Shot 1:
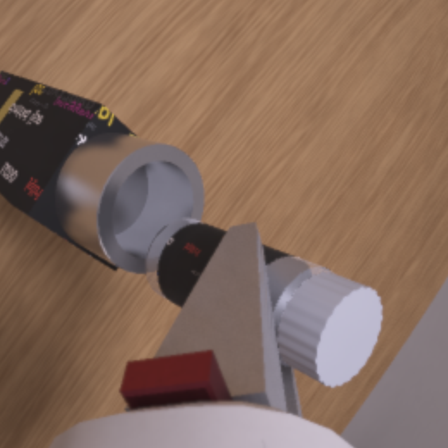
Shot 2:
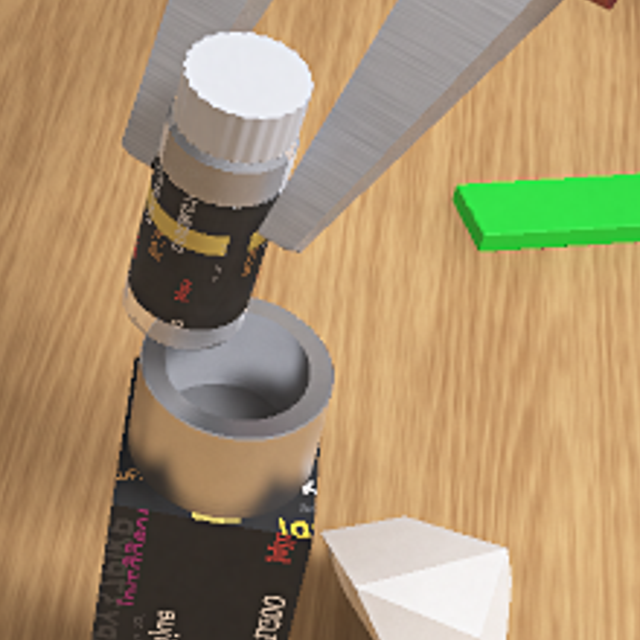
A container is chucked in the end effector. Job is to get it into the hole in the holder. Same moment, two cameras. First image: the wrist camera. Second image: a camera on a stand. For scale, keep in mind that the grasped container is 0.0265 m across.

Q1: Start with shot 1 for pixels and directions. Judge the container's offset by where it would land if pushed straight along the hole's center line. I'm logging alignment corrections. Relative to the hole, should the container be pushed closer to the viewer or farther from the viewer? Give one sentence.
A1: It should be pushed closer to the viewer.
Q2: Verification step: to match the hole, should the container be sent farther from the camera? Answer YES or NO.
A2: NO
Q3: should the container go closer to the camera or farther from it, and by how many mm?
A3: closer to the camera, 11.7 mm
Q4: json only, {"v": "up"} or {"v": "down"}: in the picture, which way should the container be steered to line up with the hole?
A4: {"v": "up"}
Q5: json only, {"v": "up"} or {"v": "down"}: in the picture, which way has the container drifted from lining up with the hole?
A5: {"v": "down"}
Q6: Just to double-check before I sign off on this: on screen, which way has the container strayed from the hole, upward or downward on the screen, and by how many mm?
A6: Downward, 10.5 mm
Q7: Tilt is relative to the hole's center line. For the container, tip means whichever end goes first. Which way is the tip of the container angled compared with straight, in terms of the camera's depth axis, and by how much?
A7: Away from the camera, 4°
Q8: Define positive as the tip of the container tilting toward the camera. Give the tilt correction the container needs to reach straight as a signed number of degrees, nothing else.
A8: 4
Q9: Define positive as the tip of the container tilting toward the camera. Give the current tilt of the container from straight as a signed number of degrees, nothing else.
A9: -4
